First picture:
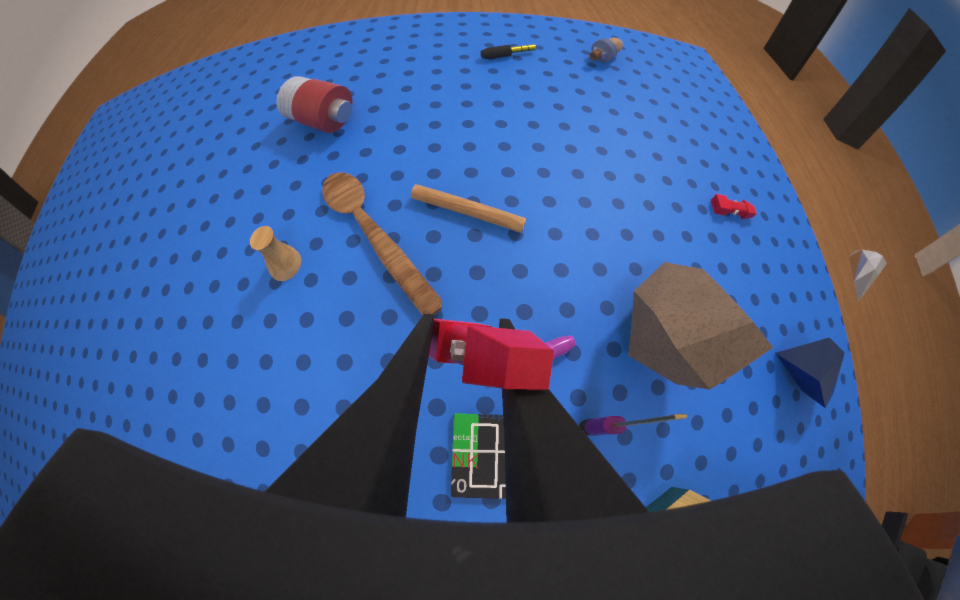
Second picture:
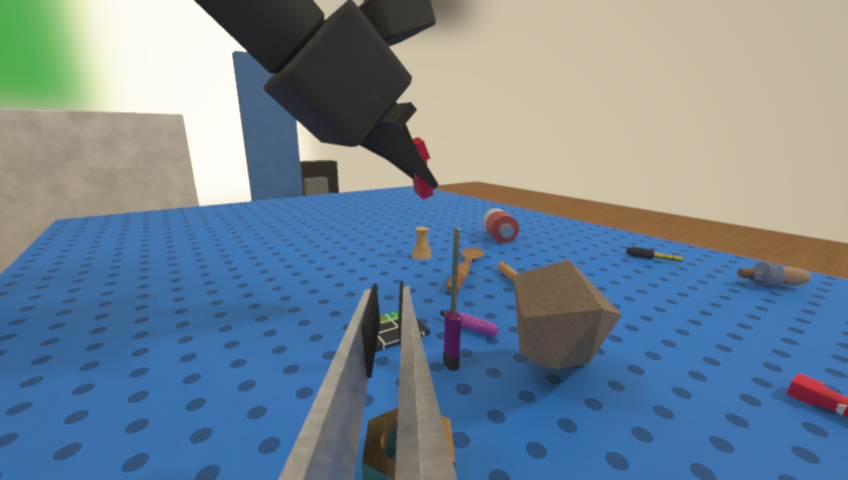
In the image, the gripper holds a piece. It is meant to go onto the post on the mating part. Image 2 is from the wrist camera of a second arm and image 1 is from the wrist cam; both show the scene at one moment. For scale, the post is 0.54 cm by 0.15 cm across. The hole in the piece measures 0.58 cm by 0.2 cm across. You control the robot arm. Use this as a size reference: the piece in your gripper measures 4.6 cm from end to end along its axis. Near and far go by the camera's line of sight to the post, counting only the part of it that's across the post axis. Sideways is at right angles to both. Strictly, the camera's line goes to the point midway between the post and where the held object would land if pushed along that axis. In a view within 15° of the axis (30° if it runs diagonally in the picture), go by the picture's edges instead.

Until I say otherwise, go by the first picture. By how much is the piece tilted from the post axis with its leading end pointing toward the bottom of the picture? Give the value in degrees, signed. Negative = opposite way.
-26
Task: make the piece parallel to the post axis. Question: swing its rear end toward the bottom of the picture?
No
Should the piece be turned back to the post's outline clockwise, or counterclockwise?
clockwise
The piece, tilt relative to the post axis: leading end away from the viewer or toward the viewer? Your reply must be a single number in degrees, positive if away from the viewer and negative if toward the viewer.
-10
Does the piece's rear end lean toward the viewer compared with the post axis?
No
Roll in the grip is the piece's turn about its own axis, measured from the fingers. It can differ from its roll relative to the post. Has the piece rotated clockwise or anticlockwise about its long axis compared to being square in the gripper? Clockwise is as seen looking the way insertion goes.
Clockwise
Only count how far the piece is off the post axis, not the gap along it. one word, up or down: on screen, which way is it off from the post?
up
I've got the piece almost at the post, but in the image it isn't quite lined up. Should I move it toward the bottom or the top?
bottom
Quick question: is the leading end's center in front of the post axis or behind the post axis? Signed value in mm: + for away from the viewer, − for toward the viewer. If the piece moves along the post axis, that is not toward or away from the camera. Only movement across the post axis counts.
-59.2
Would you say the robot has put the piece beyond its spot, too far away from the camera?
No
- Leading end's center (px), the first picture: (452, 338)
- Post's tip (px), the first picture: (681, 416)
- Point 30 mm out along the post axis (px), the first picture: (739, 405)
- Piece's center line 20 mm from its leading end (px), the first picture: (476, 348)
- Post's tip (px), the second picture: (456, 228)
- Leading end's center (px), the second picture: (424, 193)
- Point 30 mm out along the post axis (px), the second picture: (458, 177)
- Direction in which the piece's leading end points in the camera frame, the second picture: [0.11, 0.72, 0.69]
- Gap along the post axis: 7.5 mm
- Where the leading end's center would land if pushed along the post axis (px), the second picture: (423, 202)
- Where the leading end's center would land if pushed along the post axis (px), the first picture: (453, 345)
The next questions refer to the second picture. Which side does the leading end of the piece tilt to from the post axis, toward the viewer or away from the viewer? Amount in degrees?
27° away
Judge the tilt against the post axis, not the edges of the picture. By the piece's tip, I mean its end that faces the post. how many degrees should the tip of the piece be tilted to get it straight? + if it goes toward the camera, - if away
+27°
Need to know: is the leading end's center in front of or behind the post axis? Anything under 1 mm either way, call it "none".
Behind
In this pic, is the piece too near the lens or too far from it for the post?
Too far
